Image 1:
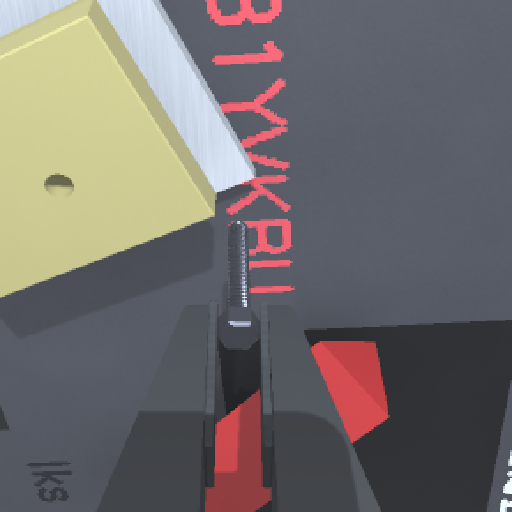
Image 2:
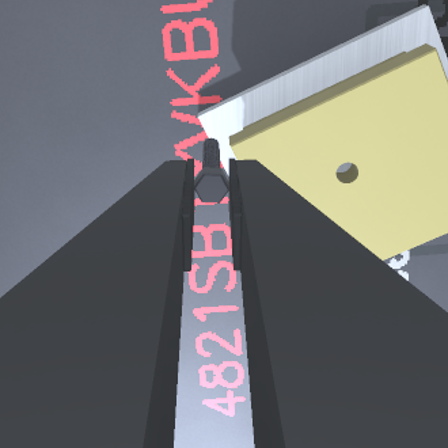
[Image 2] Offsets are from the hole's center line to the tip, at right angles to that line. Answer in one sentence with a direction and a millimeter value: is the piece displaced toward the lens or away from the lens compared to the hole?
It is displaced 19 mm toward the lens.

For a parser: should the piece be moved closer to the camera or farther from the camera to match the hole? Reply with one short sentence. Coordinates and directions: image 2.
It should be moved farther from the camera.

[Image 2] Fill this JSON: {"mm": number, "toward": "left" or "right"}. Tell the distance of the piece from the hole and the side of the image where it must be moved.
{"mm": 29, "toward": "right"}

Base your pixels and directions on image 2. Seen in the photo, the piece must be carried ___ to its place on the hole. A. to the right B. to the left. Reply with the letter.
A
